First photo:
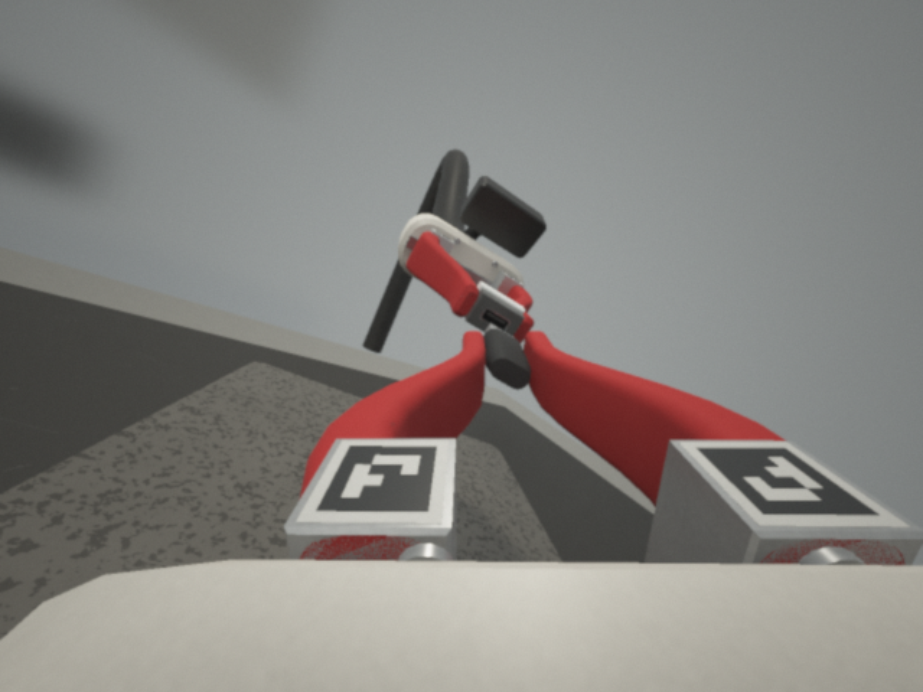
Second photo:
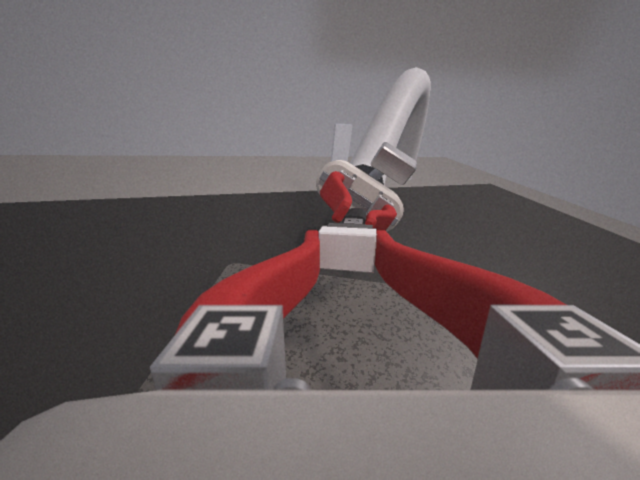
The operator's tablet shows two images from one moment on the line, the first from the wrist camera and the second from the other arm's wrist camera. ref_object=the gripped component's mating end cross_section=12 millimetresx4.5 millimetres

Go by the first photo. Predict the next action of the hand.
It's lined up and straight, so slide it straight in.
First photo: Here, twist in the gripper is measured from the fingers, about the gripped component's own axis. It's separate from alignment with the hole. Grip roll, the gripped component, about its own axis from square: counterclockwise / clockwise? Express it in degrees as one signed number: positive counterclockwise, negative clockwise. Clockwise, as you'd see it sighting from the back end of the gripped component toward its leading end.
-31
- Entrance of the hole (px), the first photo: (495, 319)
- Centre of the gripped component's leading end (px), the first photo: (499, 334)
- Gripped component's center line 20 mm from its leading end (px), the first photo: (503, 350)
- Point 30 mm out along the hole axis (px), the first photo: (500, 338)
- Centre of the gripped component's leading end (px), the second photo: (352, 226)
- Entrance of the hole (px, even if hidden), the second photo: (349, 237)
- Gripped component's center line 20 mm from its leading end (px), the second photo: (354, 219)
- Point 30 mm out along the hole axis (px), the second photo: (353, 224)
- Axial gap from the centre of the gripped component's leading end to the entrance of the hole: 25.1 mm
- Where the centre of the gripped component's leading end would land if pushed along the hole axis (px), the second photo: (349, 237)
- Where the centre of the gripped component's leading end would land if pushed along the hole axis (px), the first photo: (495, 319)
